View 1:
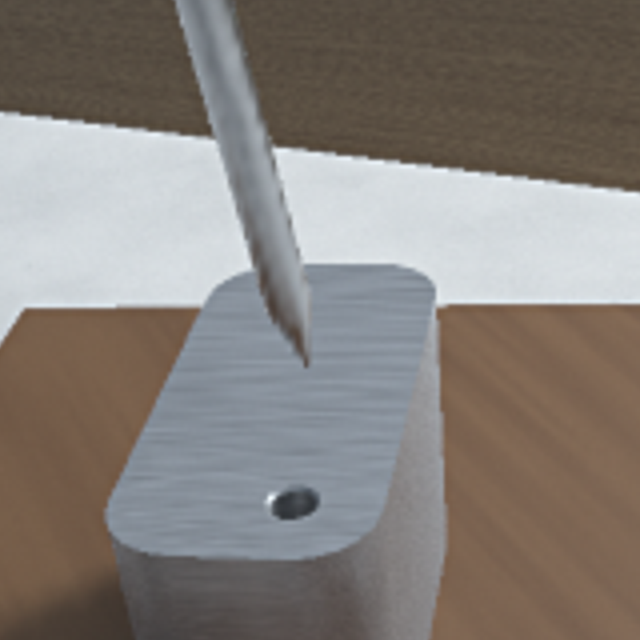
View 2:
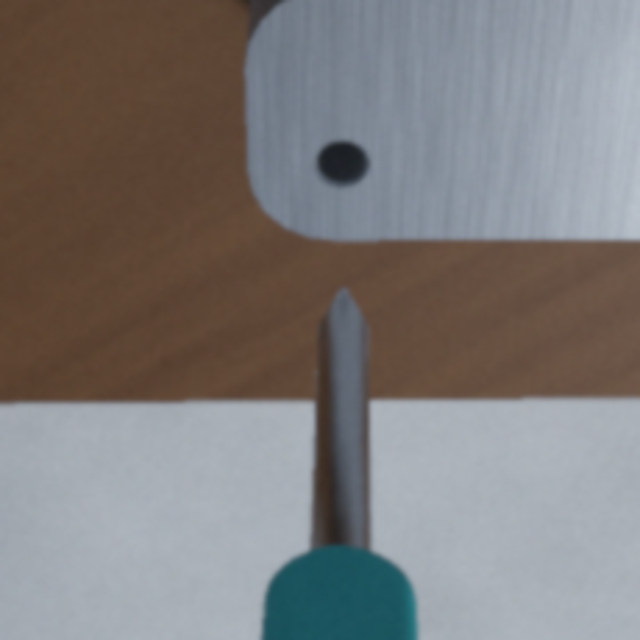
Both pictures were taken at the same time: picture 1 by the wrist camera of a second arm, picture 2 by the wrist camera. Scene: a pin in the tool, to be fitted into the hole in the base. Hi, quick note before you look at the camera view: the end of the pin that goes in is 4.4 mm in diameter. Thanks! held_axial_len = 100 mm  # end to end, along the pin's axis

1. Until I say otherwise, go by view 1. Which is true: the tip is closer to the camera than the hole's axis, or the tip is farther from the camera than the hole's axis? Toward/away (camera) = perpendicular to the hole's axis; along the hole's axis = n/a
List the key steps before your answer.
View 1: tip at x=305, y=365, hole at x=292, y=502
View 2: tip at x=343, y=290, hole at x=341, y=164
Let g be the gap along the axis, d the offset away from view 1's camera, and s the offset to the right in view 1
s ≈ 2.9 mm
In view 1 it looks 12.6 mm out along the axis: 0.81 g + 0.59 d - 0.01 s = 12.6
In view 2 it looks -0.3 mm across the axis (right is positive): 0.98 d + 0.21 s = -0.3
Solving: g = 16.3 mm, d = -0.9 mm
Answer: Closer
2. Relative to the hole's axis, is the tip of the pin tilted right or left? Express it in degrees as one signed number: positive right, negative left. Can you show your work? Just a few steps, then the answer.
Tip at x=305, y=365
30 mm back along its center line: x=218, y=51
If it were straight, that would be at x=268, y=40
The difference has a component of 51.0 px left
At about 12.44 px/mm, that's 51.0 / 12.44 = 4.1 mm
Its tail end leans asin(4.1 / 30) = 8° that way, so its tip points right
Answer: +8
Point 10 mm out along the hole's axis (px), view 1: x=282, y=420
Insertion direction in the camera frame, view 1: [0.13, 0.75, 0.65]
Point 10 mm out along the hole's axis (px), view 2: x=344, y=223
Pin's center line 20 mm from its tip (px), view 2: x=342, y=424
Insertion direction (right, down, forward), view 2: [-0.02, -0.53, 0.85]
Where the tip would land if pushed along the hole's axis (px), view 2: x=339, y=188
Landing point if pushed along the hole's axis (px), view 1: x=321, y=504
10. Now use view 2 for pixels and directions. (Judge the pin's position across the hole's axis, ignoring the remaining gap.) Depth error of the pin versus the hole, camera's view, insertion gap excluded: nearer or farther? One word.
farther
